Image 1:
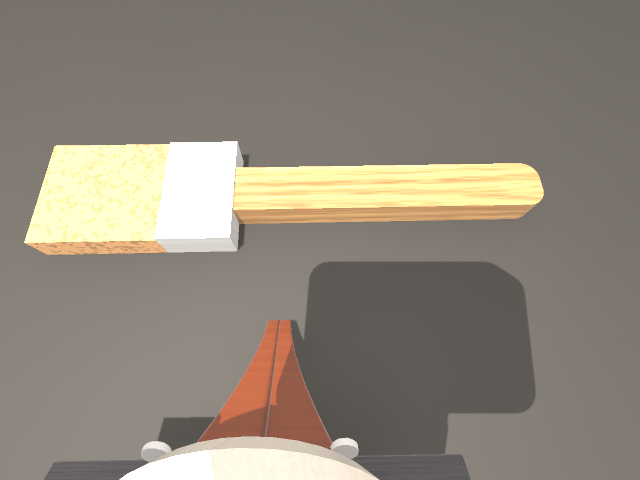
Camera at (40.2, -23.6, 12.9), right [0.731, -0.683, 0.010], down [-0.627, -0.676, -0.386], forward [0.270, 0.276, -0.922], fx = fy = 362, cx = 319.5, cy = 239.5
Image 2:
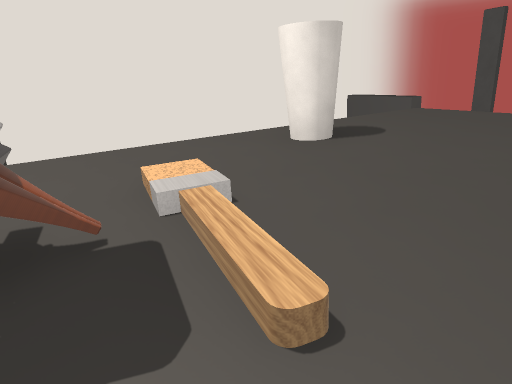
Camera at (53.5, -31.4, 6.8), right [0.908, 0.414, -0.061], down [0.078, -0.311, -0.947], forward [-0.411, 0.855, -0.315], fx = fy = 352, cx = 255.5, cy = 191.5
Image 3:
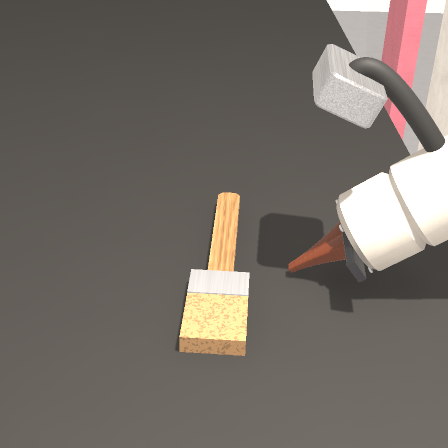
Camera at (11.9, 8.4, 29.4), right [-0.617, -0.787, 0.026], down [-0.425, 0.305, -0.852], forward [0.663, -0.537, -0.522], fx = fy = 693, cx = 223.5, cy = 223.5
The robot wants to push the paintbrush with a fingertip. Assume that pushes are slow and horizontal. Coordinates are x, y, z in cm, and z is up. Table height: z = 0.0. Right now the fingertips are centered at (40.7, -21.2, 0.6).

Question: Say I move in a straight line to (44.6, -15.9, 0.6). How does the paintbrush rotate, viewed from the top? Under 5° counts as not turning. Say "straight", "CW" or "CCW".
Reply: CCW

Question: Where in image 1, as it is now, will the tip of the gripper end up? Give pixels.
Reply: (265, 159)

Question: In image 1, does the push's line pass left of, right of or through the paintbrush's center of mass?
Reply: Right of it
